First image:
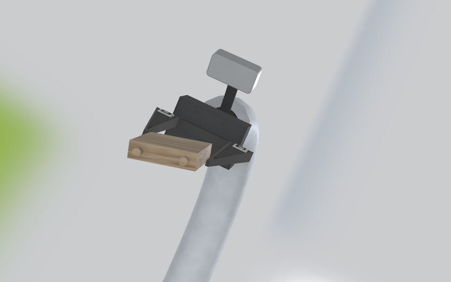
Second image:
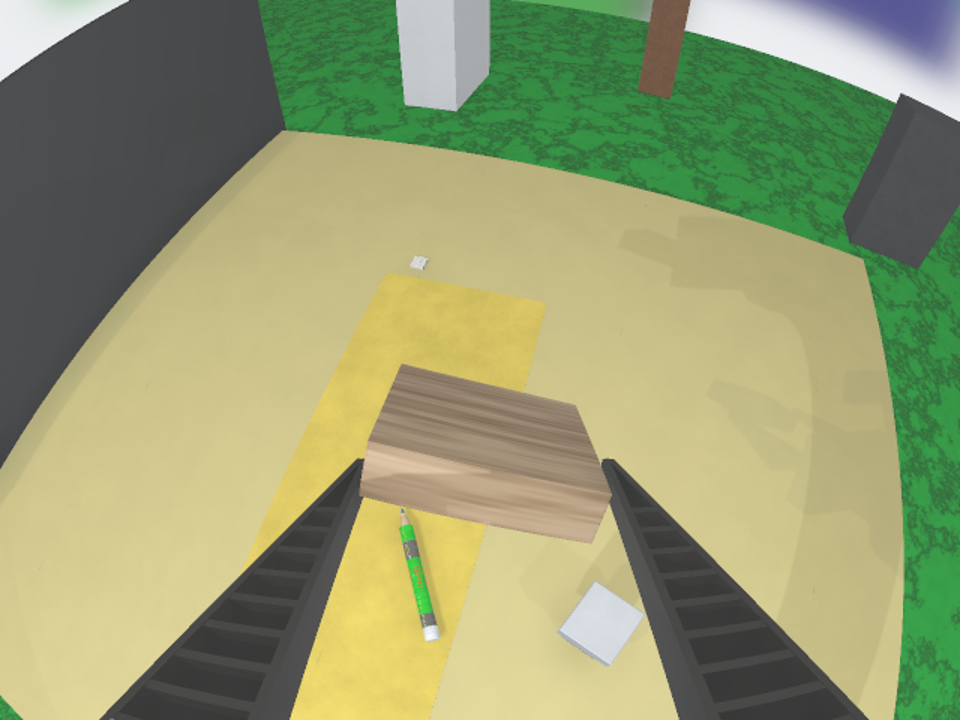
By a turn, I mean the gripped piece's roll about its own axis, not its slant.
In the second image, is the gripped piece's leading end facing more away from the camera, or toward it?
away
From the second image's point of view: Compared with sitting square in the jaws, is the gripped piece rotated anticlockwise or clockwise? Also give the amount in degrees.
clockwise, 15 degrees
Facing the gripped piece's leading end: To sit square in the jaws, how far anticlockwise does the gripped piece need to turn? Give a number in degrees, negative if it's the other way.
-15
